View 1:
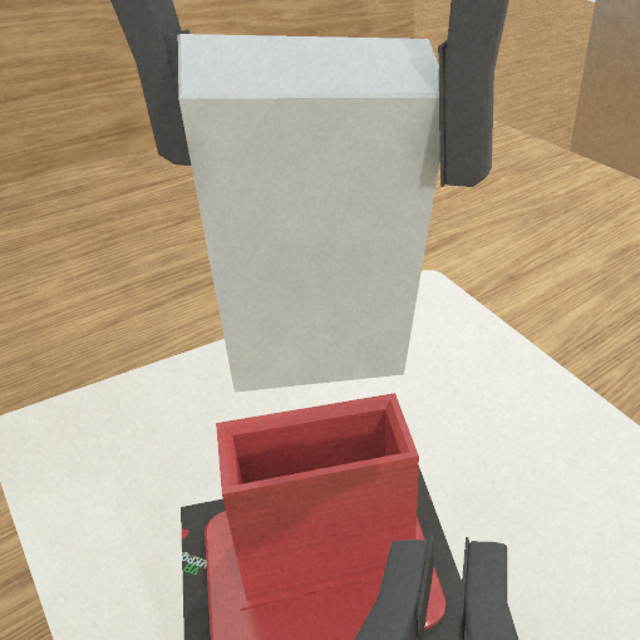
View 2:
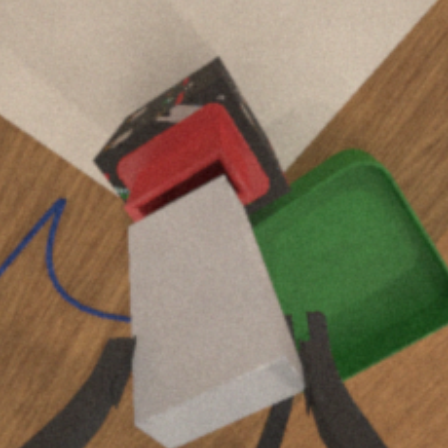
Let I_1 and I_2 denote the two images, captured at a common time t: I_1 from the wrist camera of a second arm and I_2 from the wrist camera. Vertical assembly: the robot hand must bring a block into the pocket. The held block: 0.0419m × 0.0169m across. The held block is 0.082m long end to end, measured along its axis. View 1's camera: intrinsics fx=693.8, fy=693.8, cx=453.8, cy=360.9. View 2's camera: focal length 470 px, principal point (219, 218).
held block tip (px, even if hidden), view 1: (317, 357)
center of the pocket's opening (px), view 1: (316, 439)
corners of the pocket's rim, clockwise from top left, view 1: (231, 430), (385, 403), (401, 448), (237, 479)
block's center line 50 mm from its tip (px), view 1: (316, 211)
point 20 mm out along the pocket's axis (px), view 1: (310, 384)
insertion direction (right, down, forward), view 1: [-0.06, 0.77, 0.63]
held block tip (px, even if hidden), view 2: (186, 215)
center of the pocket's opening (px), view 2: (188, 202)
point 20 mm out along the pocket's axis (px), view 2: (186, 220)
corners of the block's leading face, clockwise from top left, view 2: (130, 226), (222, 176), (241, 204), (152, 251)
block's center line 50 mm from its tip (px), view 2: (204, 312)
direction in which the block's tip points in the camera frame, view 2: [-0.17, -0.60, 0.78]
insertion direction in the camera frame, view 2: [-0.02, -0.41, 0.91]
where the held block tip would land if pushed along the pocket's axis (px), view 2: (188, 192)
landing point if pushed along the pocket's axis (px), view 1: (323, 427)

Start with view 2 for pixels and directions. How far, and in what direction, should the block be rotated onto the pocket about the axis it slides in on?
3 degrees counterclockwise

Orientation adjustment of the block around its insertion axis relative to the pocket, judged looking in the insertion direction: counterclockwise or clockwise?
counterclockwise

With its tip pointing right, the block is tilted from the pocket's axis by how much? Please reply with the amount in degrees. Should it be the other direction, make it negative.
-11

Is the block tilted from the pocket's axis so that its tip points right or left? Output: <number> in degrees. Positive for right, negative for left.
-11

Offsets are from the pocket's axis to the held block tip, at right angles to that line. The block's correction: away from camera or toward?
Away from the camera.

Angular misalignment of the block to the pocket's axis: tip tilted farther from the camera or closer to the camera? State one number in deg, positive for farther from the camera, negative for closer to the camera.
-12

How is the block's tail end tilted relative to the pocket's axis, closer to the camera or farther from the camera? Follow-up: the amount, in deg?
farther, 12°

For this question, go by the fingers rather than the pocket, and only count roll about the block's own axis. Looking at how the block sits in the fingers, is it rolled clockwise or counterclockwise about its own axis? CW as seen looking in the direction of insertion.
counterclockwise

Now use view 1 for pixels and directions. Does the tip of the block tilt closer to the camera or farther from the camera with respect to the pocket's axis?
farther

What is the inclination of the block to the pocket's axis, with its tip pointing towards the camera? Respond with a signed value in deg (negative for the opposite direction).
-16
